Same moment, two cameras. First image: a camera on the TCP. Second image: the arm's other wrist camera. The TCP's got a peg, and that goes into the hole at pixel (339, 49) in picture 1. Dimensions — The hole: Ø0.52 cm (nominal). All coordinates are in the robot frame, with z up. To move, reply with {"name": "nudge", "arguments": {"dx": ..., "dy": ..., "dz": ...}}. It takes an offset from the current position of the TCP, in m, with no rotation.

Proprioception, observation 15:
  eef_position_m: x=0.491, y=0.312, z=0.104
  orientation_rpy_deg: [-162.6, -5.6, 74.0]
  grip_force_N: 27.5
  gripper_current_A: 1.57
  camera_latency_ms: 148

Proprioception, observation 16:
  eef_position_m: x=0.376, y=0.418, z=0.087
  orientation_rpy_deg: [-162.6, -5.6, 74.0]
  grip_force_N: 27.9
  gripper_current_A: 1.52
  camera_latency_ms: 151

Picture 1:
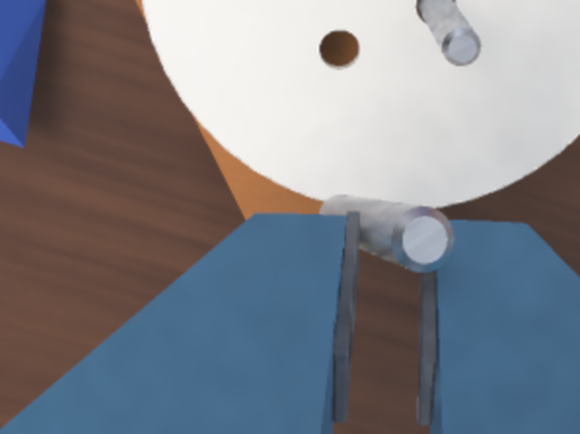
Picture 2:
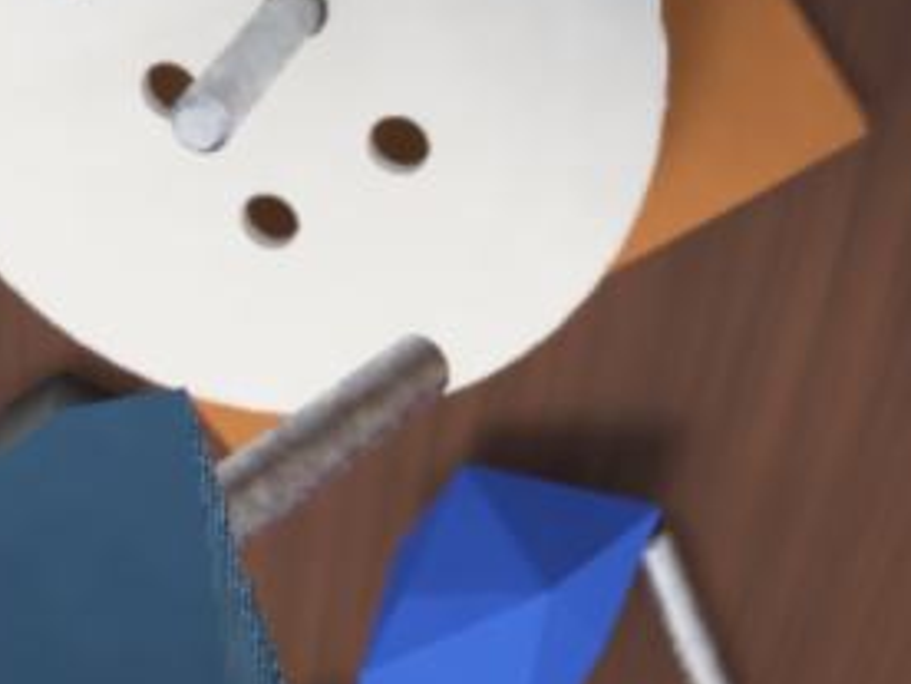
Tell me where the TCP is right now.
x=0.376, y=0.418, z=0.087

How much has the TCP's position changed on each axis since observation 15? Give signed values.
x=-0.115, y=0.106, z=-0.017

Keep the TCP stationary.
{"name": "nudge", "arguments": {"dx": 0.000, "dy": 0.000, "dz": 0.000}}
